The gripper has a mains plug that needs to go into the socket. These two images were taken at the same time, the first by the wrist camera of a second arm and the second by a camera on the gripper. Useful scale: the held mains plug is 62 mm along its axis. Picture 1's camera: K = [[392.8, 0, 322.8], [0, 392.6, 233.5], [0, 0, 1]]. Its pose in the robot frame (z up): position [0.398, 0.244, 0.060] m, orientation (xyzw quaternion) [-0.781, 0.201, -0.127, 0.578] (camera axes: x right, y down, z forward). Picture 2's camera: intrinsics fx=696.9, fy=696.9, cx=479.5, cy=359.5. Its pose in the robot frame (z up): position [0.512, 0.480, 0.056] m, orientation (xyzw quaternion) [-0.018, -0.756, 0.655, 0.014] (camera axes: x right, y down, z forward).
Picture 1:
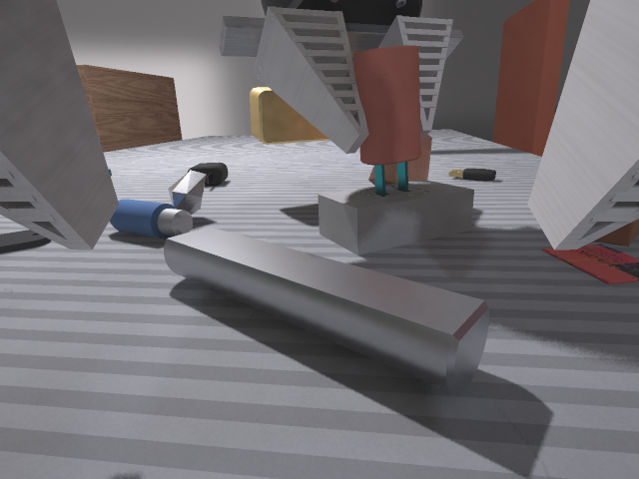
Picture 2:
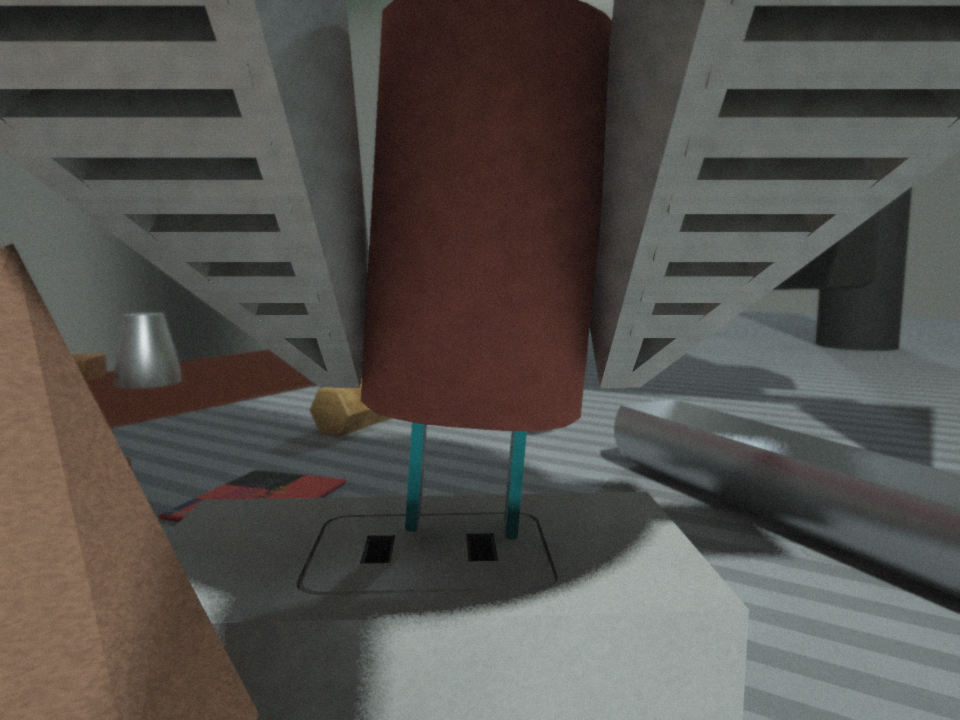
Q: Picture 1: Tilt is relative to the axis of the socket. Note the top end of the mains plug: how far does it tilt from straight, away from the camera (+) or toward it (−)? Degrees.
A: -3°
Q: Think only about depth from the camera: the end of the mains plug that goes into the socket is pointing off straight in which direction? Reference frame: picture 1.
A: Away from the camera
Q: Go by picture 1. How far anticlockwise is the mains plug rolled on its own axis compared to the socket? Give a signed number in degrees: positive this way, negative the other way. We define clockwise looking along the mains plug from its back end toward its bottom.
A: -3
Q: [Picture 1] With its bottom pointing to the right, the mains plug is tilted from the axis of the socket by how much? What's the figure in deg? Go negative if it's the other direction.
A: 4
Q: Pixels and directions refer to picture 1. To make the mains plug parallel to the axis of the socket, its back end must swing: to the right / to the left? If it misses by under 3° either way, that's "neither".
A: right
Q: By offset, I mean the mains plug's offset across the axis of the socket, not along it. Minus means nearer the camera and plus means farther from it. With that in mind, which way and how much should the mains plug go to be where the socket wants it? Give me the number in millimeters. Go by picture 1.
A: +6.1 mm
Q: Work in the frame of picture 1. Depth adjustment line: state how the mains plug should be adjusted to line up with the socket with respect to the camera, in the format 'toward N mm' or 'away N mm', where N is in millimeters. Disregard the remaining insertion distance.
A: away 6.1 mm
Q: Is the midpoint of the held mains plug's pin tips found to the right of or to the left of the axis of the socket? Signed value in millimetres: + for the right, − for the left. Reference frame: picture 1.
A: -0.4
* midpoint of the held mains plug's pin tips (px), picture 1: (392, 192)
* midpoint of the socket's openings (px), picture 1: (393, 191)
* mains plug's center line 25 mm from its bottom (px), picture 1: (389, 139)
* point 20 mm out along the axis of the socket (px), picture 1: (393, 150)
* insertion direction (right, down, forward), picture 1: [0.03, 0.95, 0.30]
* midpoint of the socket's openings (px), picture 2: (430, 547)
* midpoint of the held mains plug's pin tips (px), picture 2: (461, 527)
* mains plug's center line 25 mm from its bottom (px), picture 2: (476, 336)
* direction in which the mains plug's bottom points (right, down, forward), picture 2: [-0.08, 0.99, 0.14]
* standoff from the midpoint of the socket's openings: 0.7 mm
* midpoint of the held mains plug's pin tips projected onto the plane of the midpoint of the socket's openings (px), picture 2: (461, 532)
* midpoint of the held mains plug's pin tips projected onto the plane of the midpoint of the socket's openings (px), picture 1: (392, 194)
